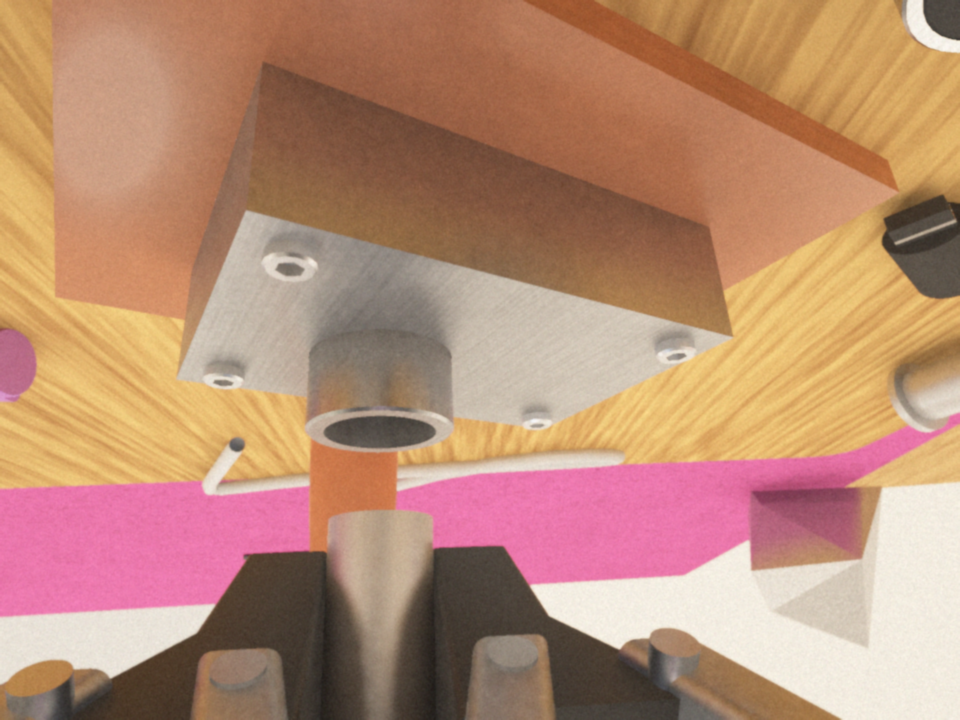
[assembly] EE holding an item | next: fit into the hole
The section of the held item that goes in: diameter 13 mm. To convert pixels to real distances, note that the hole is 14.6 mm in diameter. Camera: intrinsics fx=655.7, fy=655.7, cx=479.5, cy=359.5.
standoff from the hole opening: 0.011 m
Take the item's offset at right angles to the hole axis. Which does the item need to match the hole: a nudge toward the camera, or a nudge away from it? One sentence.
It needs a nudge toward the camera.
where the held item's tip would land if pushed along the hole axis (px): (382, 436)
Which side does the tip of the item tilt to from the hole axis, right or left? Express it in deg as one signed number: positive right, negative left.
+0.1
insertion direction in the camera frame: [-0.05, -0.92, 0.39]
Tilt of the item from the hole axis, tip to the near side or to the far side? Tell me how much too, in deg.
0.0°
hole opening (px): (380, 433)
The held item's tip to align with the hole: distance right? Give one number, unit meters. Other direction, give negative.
0.000
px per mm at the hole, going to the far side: 2.2
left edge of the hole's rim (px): (323, 433)
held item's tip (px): (381, 519)
